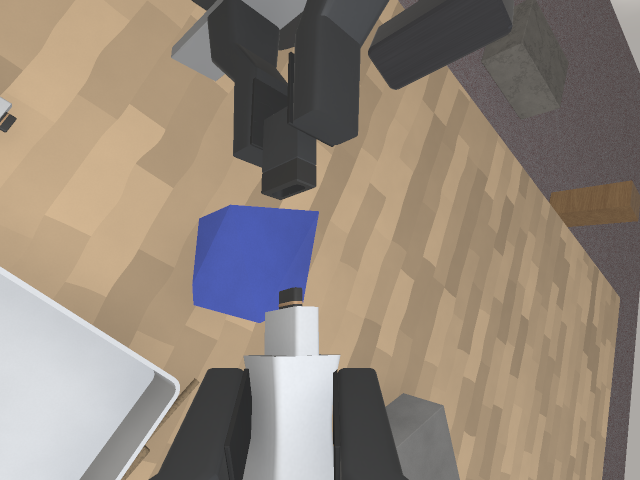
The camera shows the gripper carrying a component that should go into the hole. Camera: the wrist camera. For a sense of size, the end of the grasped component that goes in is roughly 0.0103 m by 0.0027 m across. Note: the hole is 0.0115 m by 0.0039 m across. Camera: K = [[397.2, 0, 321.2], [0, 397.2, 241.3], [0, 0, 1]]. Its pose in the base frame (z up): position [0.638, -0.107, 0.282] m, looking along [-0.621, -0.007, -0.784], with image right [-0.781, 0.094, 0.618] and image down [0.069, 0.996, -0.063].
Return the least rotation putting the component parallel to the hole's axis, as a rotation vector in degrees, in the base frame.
[-1, 0, 0]
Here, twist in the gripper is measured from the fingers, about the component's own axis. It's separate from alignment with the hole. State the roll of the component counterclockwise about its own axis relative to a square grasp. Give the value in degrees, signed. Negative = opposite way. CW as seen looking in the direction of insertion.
-31.1
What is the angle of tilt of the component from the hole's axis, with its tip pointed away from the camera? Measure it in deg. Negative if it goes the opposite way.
0.3
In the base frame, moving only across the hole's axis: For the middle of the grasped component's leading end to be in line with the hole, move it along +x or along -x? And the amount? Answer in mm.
+x, 2.7 mm
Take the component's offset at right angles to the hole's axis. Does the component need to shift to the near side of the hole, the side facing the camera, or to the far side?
near
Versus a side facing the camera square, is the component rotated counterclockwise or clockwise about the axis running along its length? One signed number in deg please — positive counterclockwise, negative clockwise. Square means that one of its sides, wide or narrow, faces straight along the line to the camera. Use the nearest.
-25.9
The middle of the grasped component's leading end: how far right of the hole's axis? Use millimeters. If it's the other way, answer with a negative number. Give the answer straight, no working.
1.1
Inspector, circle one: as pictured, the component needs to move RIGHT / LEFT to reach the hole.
Left
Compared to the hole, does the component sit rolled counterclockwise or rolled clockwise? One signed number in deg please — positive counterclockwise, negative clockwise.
16.2
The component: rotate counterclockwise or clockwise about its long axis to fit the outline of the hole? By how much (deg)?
Clockwise, 16.2°
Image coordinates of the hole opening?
(288,191)
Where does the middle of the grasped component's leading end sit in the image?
(290,289)
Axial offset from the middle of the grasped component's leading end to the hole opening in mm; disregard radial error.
26.9 mm
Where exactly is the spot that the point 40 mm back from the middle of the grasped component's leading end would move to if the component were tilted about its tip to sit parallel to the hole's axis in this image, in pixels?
(287,453)
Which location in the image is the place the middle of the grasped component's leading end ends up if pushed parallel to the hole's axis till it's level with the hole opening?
(291,195)
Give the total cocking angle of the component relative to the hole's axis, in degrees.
0.8°
